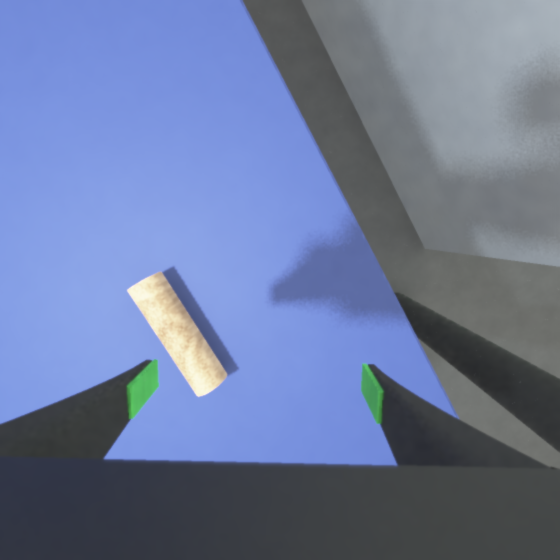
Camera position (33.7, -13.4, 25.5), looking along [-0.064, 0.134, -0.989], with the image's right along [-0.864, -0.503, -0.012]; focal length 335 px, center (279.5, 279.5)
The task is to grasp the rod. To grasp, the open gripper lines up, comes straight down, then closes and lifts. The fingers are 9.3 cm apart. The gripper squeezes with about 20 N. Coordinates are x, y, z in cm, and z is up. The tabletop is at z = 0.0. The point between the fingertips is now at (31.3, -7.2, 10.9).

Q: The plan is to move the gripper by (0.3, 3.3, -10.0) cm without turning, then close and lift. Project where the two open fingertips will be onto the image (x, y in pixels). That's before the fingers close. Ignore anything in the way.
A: (184, 351) and (305, 353)

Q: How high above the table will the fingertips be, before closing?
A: 0.9 cm

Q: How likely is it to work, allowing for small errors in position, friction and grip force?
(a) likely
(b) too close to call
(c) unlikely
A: c
